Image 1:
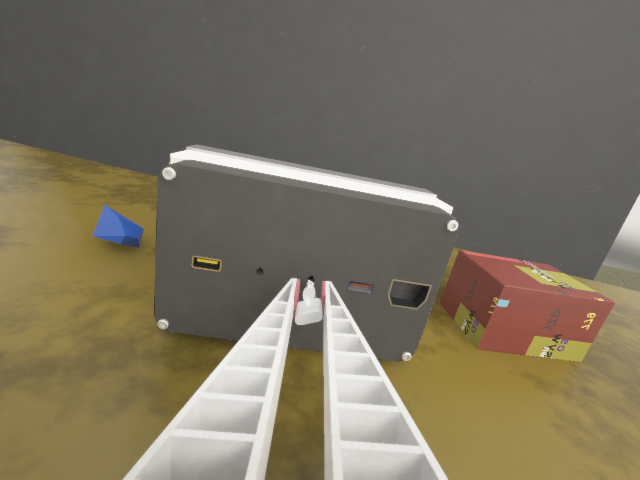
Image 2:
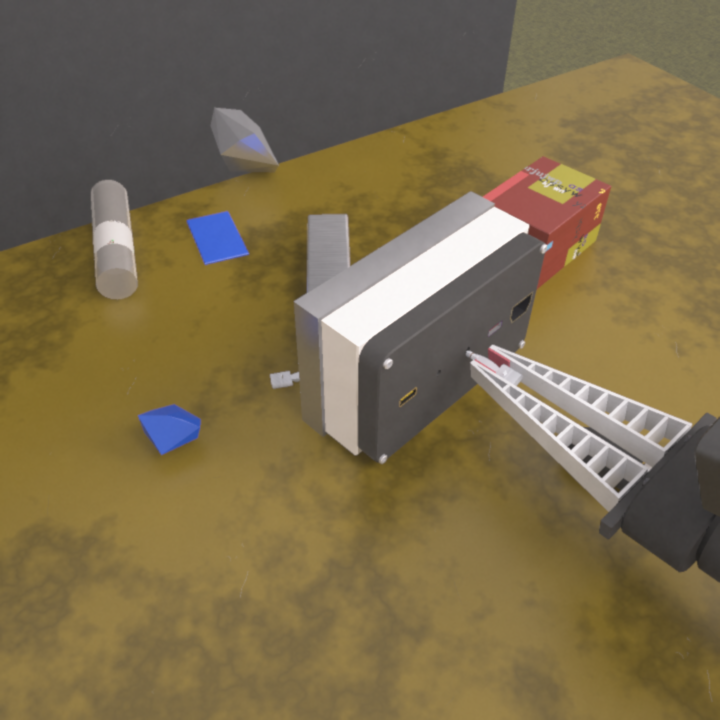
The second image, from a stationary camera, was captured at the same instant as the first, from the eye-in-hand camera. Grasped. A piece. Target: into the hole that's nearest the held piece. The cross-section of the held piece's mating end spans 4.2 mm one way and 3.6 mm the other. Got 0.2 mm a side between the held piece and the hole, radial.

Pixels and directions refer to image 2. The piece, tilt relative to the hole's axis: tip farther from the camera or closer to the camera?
Farther
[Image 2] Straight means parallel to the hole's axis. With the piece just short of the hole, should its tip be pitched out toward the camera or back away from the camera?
Out toward the camera
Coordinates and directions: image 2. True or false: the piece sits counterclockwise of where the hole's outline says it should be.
True.
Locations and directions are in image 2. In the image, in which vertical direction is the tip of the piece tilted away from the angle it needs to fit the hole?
Down
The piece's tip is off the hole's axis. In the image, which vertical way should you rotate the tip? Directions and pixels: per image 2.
Up
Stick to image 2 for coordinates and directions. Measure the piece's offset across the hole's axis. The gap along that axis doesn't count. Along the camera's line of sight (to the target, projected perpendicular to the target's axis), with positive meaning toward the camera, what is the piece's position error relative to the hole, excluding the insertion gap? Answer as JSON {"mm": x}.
{"mm": -1.7}
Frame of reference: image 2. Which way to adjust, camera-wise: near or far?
Near.
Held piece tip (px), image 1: x=309, y=284
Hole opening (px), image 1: x=310, y=279
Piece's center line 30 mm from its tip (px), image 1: x=309, y=311
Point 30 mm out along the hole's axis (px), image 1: x=312, y=313
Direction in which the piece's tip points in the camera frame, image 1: [-0.02, -0.24, 0.97]
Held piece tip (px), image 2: x=467, y=353
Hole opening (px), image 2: x=467, y=350
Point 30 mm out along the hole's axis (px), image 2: x=509, y=377
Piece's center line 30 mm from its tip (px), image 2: x=508, y=377
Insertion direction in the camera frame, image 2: [-0.71, -0.51, 0.49]
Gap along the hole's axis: 0.3 mm
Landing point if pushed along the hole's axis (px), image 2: x=467, y=353
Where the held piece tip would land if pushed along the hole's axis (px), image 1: x=309, y=283
